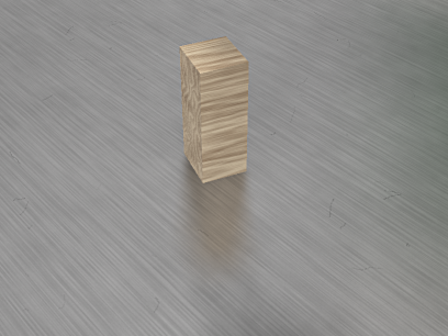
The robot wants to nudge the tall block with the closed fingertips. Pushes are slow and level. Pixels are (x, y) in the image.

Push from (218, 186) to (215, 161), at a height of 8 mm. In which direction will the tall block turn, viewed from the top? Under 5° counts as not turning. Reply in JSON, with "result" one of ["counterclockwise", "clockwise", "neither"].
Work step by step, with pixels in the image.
In the image, it goes mostly up.
The center of mass is at (214, 111). Projected to the push's height, it's at (214, 152).
The push's line passes through the center of mass.
Pushing up, through the center of mass, slides it with almost no turn.
Answer: {"result": "neither"}
